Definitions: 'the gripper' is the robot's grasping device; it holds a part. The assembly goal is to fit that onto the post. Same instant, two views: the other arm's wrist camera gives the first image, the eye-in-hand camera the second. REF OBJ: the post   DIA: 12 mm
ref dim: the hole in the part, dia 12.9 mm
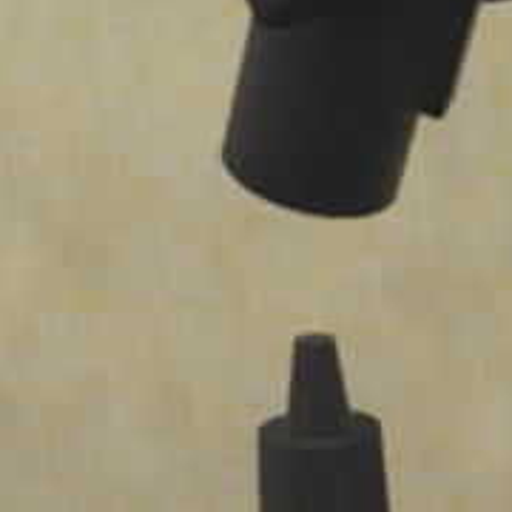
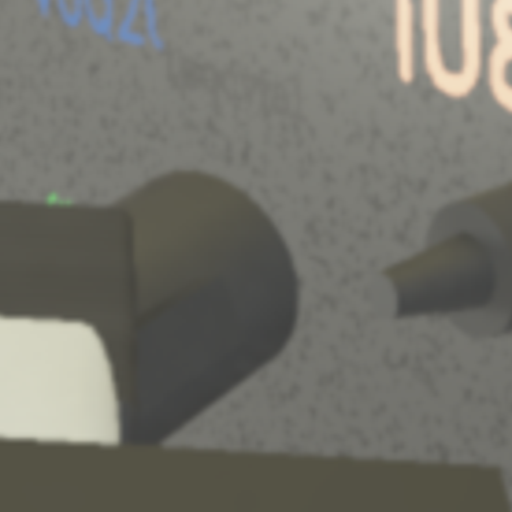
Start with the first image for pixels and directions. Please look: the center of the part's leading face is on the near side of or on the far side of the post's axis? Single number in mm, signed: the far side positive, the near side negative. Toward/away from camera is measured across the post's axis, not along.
5
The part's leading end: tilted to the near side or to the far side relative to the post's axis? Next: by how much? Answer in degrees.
16° to the far side
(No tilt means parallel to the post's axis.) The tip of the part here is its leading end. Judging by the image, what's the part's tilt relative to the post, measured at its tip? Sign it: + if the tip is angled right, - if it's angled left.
-15°
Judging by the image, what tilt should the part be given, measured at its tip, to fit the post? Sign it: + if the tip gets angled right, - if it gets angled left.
15°
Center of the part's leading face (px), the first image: [310, 174]
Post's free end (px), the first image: [314, 338]
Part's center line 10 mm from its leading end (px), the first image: [335, 73]
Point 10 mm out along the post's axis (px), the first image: [307, 227]
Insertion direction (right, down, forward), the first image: [-0.01, 0.95, 0.31]
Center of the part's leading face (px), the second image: [209, 271]
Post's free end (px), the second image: [382, 296]
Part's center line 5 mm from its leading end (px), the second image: [169, 298]
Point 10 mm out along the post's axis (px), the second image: [272, 329]
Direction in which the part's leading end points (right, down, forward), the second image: [0.60, -0.44, 0.67]
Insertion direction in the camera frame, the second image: [0.85, -0.27, 0.44]
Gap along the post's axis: 13 mm
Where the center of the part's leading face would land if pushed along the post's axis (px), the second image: [360, 229]
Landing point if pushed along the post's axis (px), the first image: [318, 321]
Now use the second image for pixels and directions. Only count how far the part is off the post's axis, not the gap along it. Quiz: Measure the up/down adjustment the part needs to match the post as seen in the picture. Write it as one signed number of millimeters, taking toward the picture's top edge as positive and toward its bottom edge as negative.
-5 mm
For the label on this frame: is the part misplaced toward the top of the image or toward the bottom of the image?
Top
